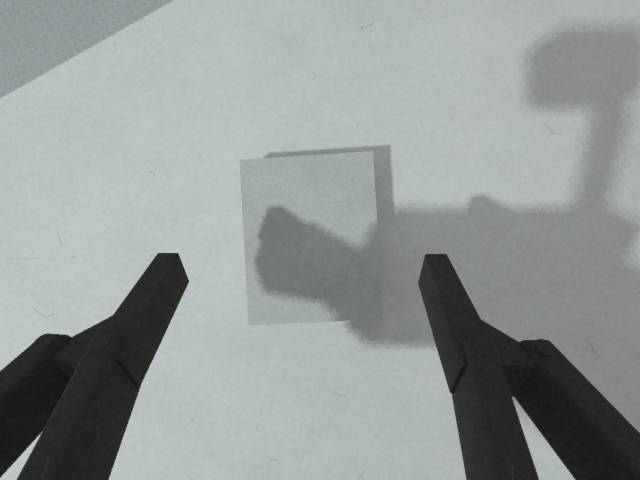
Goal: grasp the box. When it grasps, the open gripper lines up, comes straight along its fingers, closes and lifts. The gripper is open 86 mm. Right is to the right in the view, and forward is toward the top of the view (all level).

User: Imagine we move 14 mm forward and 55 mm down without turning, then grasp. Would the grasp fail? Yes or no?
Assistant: No

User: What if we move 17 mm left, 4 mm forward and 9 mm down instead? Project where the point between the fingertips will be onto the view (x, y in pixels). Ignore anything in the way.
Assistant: [260, 255]

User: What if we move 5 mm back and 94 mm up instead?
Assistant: [193, 424]

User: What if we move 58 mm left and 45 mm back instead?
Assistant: [143, 391]

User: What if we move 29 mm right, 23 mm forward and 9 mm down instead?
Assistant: [378, 208]

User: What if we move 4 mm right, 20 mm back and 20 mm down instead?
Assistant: [314, 311]

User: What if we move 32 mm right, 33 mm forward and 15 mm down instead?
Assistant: [381, 184]

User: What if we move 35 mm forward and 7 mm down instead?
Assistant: [303, 175]
